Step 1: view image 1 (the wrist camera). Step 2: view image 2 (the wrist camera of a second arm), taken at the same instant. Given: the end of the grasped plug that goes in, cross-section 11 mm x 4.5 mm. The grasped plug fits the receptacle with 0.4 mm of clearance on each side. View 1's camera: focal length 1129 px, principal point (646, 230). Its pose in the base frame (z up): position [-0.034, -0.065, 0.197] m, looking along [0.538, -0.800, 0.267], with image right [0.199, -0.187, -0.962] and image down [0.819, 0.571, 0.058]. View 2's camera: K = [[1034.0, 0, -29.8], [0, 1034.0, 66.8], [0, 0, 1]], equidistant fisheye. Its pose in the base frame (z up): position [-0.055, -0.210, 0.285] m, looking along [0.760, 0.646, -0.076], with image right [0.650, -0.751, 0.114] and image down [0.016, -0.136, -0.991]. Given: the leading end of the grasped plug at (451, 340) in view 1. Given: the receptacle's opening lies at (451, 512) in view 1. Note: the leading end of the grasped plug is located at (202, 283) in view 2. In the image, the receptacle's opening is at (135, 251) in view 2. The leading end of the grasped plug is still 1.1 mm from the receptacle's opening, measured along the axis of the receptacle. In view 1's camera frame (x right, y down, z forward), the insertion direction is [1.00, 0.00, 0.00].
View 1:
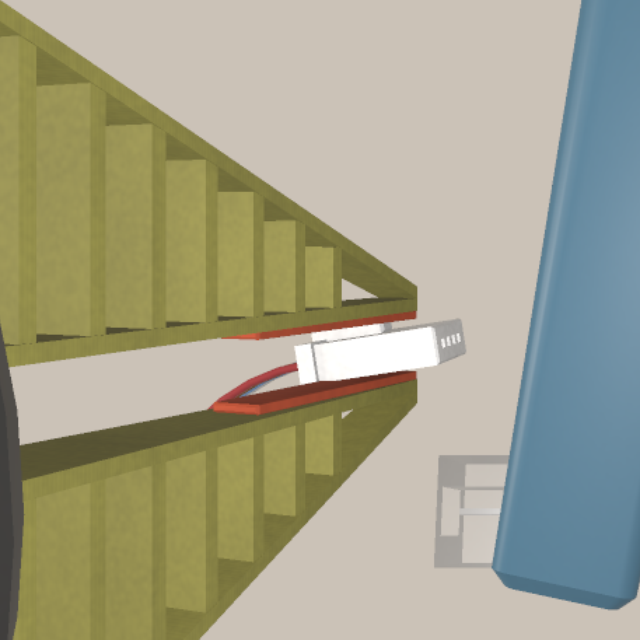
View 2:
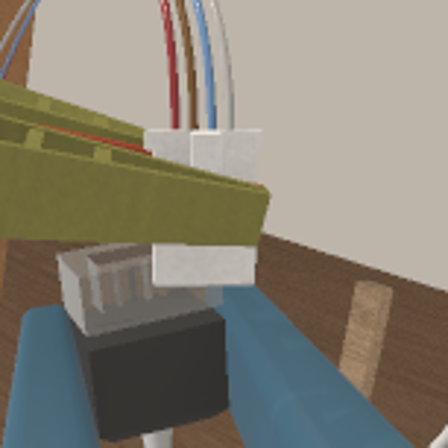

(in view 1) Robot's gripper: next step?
Tilt the grasped plug's tail end 8° toward the top of the picture and 9° nearer to the camera, pivoting on its tip. Turn it 15° anticlockwise, as seen from its tail end. Move the grasped plug 19.8 mm toward the bottom of the picture and 3.4 mm nearer to the camera. Then guide it straight in.
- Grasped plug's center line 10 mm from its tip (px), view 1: (372, 352)
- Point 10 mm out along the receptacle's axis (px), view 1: (363, 512)
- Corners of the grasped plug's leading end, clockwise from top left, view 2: (151, 280), (249, 278), (255, 285), (153, 287)
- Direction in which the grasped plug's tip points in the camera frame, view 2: [0.01, 1.00, -0.04]
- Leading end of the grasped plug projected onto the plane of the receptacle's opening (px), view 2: (203, 292)
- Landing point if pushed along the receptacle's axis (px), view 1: (460, 340)
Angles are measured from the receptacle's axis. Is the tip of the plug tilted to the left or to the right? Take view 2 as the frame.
The tip is tilted to the left.
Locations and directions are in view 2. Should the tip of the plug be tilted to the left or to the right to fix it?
The tip should be tilted to the right.
